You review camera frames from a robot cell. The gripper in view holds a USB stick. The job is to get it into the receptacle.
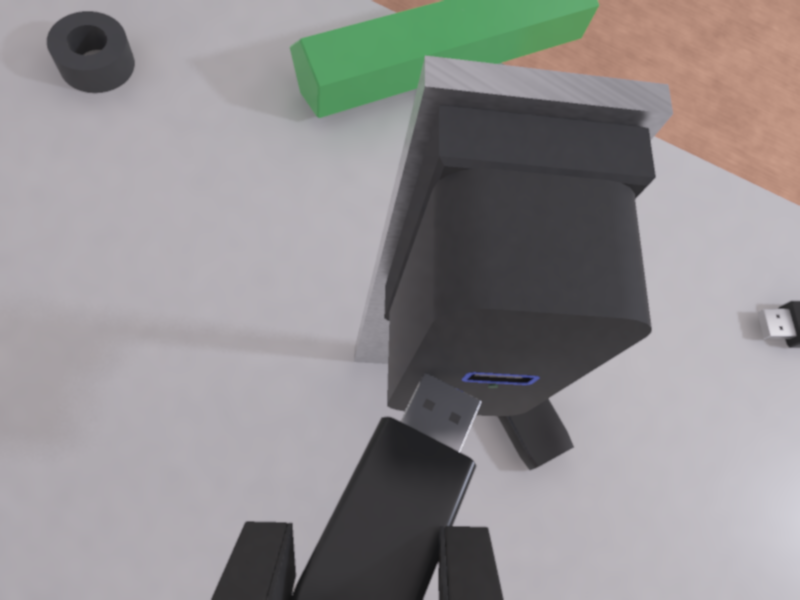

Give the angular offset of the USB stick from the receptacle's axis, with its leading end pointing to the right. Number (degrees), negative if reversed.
21.7
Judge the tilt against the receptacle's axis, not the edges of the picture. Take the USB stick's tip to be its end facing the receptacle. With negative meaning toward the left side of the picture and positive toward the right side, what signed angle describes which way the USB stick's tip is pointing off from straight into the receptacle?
+21.7°
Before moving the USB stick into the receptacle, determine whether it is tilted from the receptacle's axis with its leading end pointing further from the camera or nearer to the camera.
further
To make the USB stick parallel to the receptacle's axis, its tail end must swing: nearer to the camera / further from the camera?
further
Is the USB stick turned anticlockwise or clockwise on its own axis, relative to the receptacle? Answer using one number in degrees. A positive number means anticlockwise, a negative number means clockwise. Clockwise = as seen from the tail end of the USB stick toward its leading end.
-0.4
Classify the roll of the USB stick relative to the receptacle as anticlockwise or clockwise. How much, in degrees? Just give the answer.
0.4 degrees clockwise
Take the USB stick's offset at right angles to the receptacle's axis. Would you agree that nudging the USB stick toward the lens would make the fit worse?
Yes
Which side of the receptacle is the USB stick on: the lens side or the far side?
the lens side
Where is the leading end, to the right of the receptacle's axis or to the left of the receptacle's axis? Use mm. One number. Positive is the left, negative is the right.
9.6
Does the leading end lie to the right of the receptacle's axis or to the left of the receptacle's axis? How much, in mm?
9.6 mm left
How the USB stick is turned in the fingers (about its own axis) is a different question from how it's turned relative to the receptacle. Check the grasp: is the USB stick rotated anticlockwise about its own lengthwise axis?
no
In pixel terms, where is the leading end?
[450, 390]
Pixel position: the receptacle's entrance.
[500, 378]
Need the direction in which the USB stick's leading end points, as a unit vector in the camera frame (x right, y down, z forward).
[0.42, -0.75, 0.51]
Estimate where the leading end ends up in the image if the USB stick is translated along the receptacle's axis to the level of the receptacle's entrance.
[450, 373]
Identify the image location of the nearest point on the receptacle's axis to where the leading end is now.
[500, 395]
